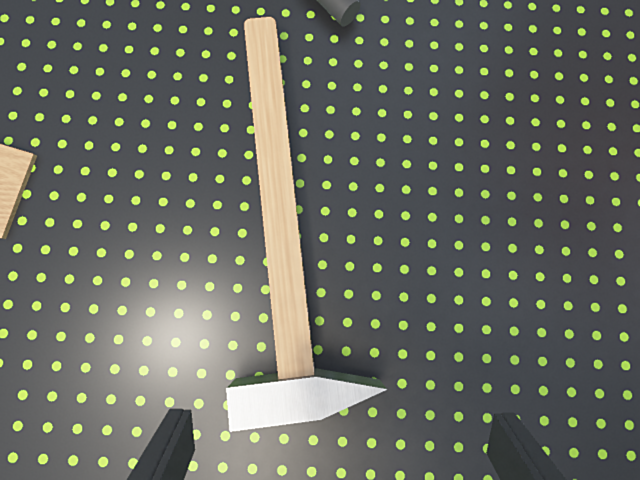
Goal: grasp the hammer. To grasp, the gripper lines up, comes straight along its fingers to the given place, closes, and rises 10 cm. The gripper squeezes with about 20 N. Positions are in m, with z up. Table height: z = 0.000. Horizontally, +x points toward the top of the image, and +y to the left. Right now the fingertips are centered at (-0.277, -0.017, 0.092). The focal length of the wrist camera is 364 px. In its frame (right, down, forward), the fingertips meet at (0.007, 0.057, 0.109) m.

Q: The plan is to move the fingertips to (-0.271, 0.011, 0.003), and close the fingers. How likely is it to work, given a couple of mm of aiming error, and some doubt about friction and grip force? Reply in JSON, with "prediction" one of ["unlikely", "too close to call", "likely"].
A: {"prediction": "unlikely"}

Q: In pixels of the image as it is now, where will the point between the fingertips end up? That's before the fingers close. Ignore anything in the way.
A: (277, 356)

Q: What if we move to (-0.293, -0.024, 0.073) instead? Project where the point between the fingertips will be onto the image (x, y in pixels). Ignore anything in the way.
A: (361, 461)

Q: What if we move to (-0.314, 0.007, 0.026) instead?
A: (281, 460)
